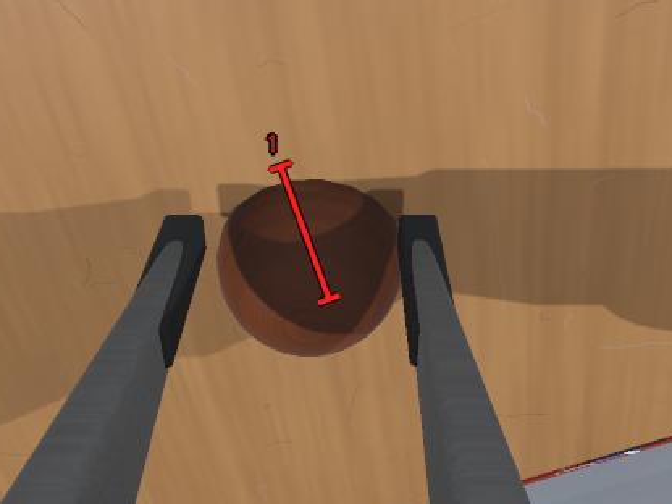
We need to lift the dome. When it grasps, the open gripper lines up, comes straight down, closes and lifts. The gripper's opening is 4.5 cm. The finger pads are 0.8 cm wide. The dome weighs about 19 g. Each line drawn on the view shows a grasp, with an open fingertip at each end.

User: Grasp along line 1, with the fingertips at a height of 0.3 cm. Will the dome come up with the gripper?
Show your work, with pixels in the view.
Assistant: Open fingertips: (280, 166) and (329, 299)
Way in: a finger hits the dome at (320, 354).
Answer: No.
